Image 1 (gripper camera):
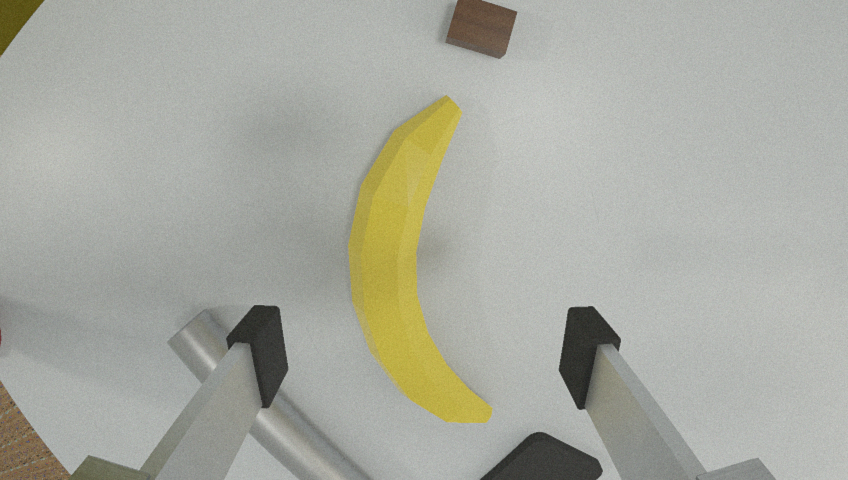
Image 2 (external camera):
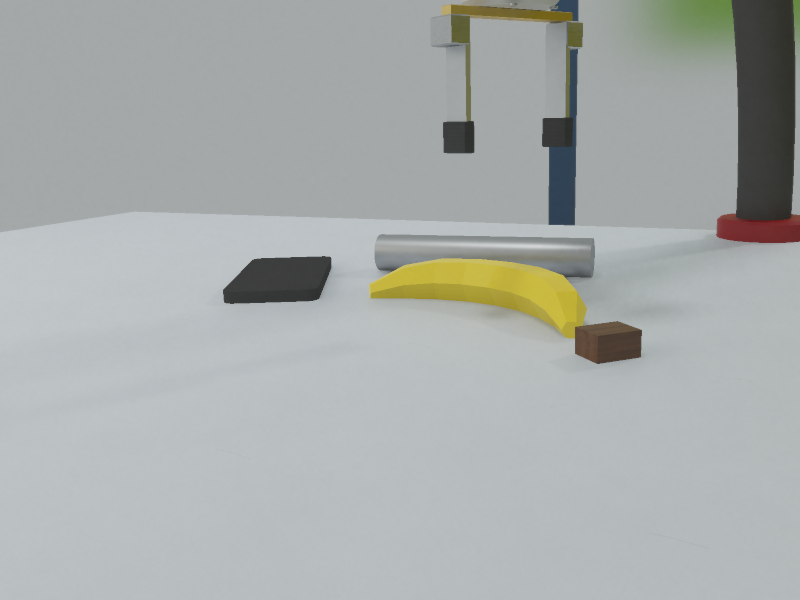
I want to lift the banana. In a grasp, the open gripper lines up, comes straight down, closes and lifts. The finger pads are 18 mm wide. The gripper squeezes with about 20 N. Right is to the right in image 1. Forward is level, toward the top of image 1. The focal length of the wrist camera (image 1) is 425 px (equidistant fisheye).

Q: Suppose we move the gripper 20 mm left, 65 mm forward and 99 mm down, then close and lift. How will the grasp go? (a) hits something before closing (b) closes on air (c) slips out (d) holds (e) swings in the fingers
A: c

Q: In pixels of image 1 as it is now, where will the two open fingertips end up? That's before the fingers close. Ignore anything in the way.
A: (301, 110) and (465, 108)
